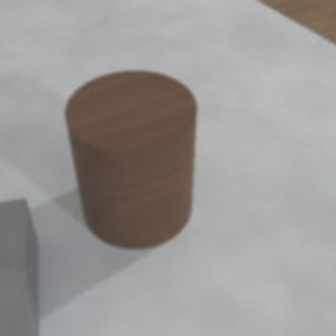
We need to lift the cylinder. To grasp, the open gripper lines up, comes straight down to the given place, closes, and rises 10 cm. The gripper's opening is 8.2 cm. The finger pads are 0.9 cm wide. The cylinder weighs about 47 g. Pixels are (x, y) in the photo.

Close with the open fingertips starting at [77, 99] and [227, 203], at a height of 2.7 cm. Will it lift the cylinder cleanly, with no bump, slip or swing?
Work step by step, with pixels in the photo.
Way in: clear.
The fingers overlap it by 2.3 cm from their tips.
Width at the pads: 4.4 cm
Once gripped, the pads press on it about 10° from head-on.
Weight: about 47 g
Center of mass: [134, 159], 0.6 cm horizontally from the middle of where it's gripped
The pads can hold that.
Answer: Yes
